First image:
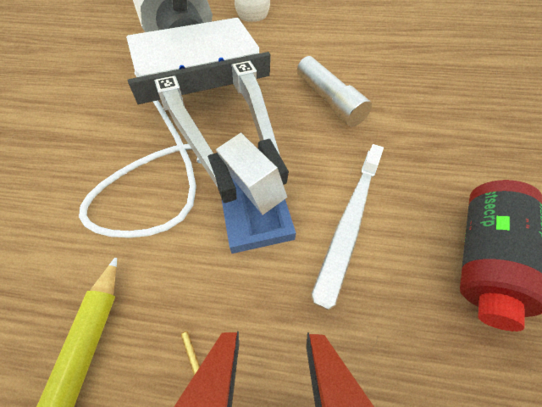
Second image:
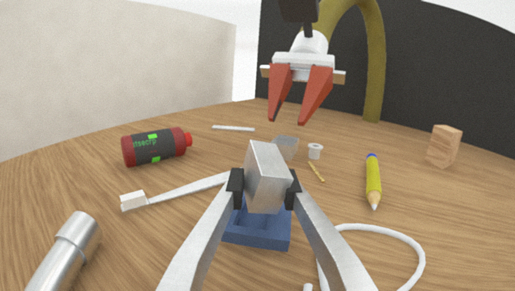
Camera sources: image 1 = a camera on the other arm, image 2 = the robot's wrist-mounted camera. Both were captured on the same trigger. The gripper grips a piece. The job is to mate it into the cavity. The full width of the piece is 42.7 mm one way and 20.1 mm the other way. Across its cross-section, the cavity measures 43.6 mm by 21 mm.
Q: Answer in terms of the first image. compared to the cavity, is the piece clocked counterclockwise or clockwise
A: counterclockwise
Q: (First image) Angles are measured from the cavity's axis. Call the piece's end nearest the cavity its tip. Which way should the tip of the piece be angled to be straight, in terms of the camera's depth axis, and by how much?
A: Away from the camera, 2°
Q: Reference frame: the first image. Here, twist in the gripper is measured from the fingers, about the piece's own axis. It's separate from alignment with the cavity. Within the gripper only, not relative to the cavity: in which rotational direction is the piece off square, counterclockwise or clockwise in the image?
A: Counterclockwise
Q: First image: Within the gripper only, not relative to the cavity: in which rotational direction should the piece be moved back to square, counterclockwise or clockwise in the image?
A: Clockwise
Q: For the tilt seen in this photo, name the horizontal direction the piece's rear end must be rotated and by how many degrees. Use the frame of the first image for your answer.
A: Right, 13°
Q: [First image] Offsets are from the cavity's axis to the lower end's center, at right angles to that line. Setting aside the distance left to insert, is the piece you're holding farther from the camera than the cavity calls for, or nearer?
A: Farther
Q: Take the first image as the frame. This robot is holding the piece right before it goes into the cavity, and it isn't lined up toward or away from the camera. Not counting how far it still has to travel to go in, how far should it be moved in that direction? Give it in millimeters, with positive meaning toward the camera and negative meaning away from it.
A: +3.1 mm
